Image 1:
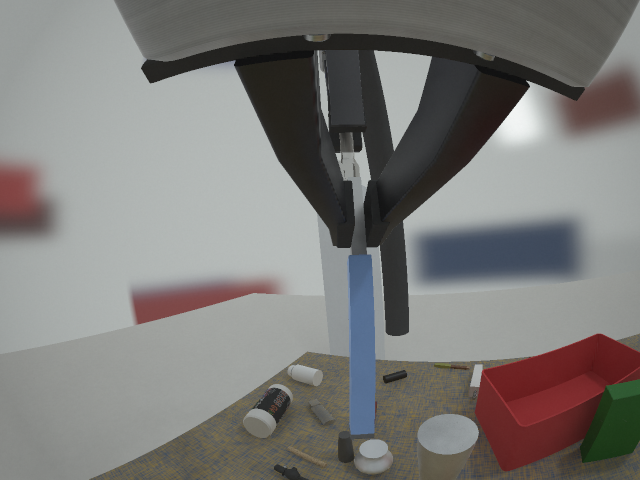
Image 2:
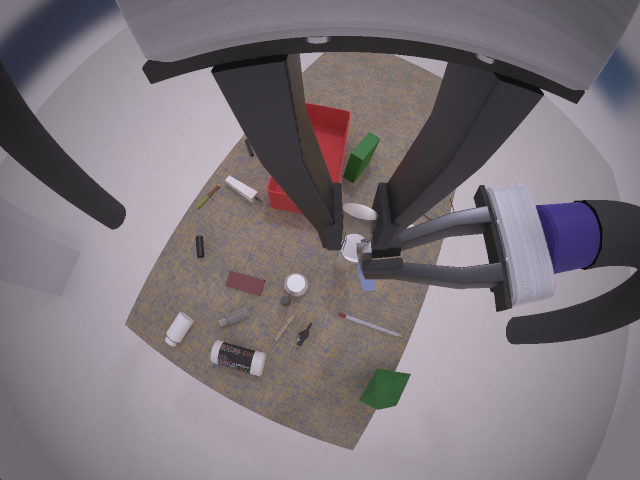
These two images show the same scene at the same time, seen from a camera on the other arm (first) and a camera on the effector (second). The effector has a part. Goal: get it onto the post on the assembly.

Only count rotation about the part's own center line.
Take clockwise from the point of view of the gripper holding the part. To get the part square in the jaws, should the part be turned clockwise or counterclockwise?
counterclockwise
